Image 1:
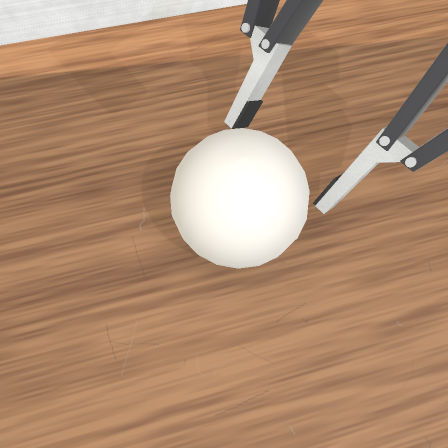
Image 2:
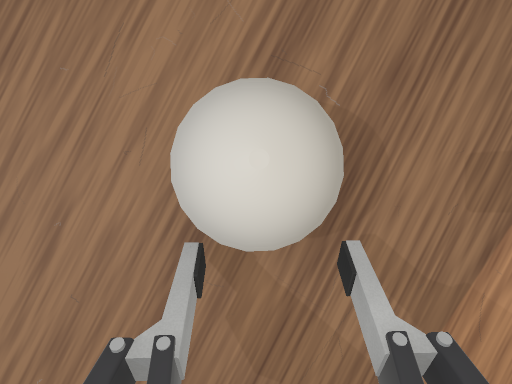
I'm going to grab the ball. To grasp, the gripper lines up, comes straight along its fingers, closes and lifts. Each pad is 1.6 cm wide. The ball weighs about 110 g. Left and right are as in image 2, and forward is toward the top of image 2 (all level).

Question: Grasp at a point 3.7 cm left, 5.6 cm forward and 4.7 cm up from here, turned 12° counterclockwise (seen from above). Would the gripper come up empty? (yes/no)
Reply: yes
